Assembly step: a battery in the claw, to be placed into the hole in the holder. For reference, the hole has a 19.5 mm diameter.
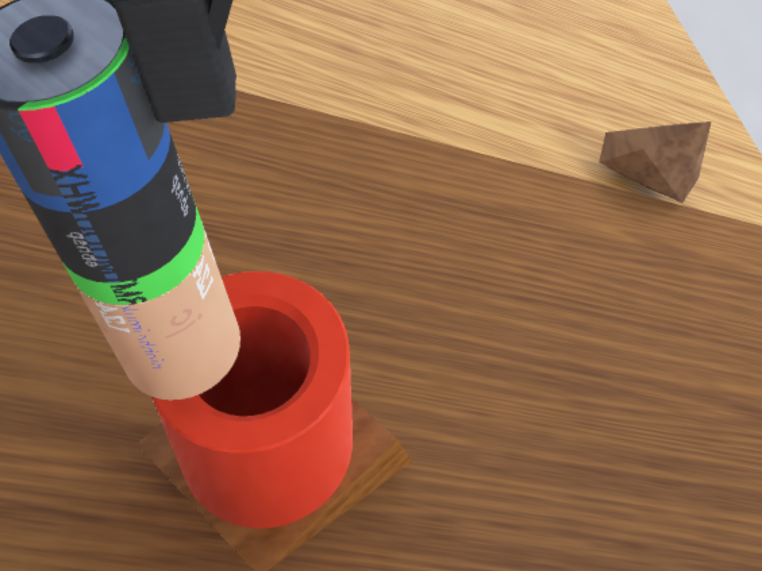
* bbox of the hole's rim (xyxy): [187, 302, 309, 411]
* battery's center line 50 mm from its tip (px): (86, 137)
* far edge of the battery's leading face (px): (171, 299)
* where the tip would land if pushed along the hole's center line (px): (186, 358)
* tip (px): (182, 346)
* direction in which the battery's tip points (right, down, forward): [0.05, 0.64, 0.77]
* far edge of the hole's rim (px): (234, 304)
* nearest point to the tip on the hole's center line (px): (246, 342)
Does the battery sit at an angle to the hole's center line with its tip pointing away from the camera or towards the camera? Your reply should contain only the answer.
towards
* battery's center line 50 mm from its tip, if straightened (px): (116, 138)
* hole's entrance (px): (248, 354)
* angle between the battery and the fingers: 0.0 deg
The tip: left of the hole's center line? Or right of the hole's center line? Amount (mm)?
left, 9.6 mm
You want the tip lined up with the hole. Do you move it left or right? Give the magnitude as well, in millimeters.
right, 9.6 mm
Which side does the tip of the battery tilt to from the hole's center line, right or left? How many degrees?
right, 3.7 deg
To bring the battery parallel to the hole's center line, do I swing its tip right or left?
left
